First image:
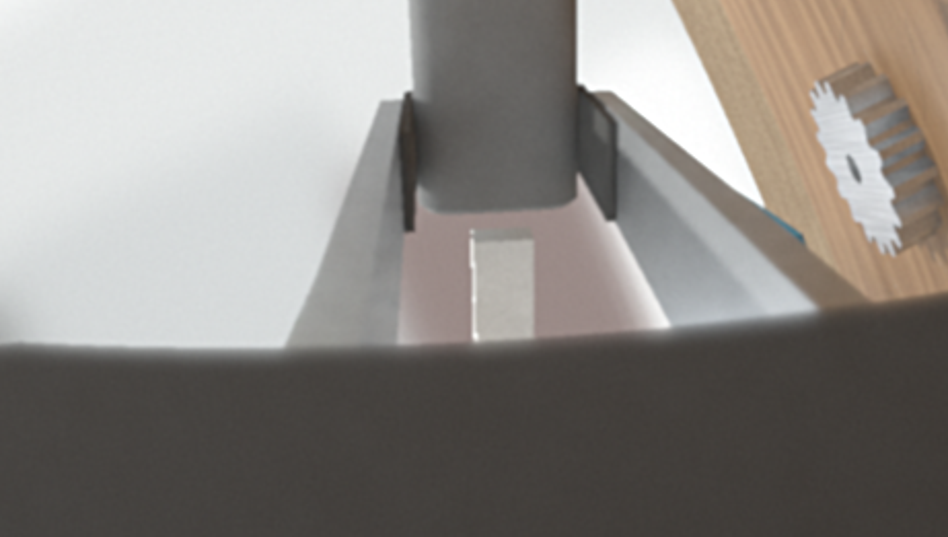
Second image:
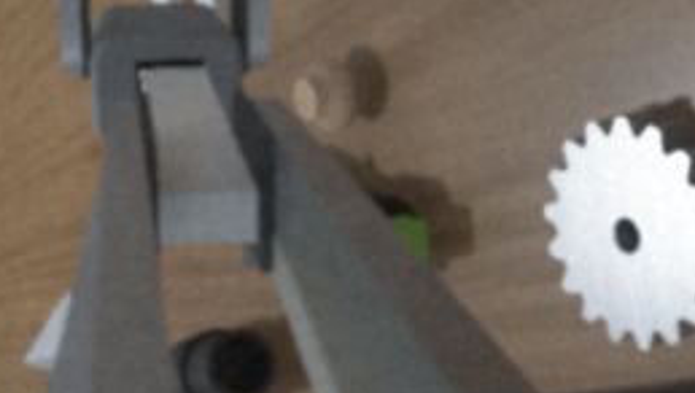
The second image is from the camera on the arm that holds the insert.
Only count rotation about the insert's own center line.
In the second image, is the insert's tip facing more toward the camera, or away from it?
away
